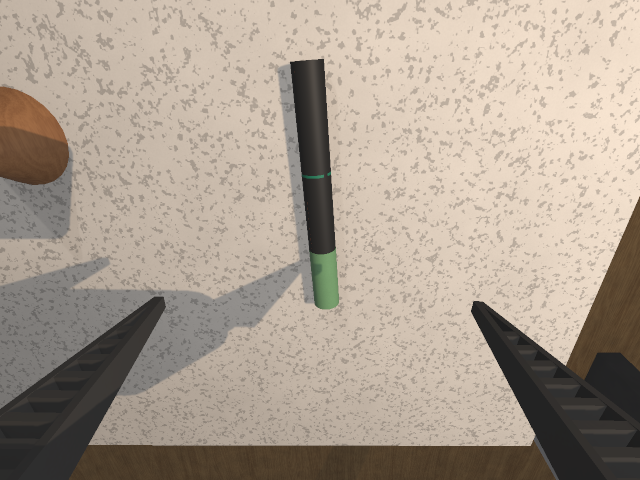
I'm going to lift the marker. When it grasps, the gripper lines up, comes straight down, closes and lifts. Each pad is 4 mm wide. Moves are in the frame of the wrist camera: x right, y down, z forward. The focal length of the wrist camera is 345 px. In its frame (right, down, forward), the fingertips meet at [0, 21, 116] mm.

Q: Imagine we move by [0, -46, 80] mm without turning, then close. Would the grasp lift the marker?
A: Yes

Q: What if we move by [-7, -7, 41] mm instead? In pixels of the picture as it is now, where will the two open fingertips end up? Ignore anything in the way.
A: [189, 270] and [415, 273]

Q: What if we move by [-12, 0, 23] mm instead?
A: [160, 291] and [415, 295]

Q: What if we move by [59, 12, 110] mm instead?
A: [330, 290] and [487, 292]
